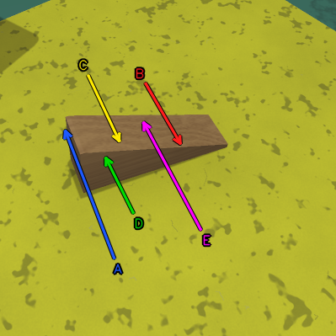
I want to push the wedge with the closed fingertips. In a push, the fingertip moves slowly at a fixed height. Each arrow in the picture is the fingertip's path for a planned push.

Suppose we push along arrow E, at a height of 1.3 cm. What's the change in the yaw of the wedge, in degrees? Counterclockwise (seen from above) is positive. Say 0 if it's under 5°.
34
